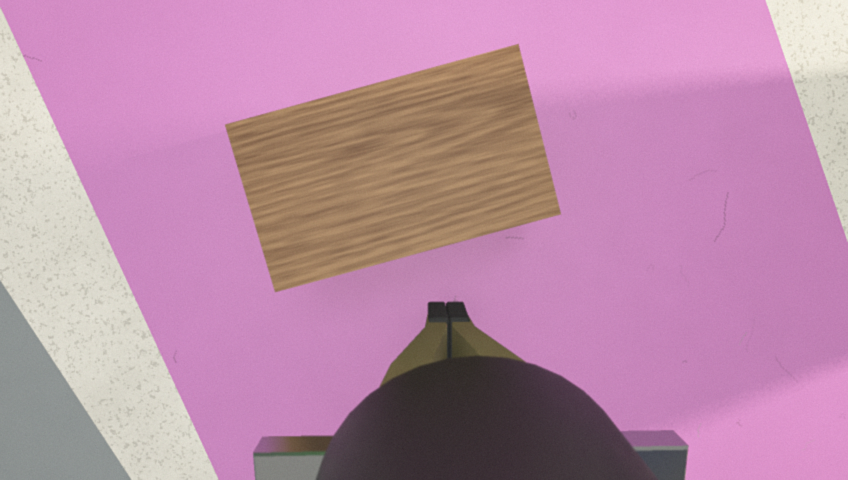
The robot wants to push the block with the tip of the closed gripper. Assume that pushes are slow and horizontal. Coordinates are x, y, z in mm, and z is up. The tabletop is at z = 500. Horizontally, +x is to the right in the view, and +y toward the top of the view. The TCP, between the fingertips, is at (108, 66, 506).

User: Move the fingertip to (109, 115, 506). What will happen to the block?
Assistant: It slides, and turns counterclockwise by about 20° (seen from above).

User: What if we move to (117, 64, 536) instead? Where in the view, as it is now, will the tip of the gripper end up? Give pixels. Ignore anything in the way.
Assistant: (480, 363)
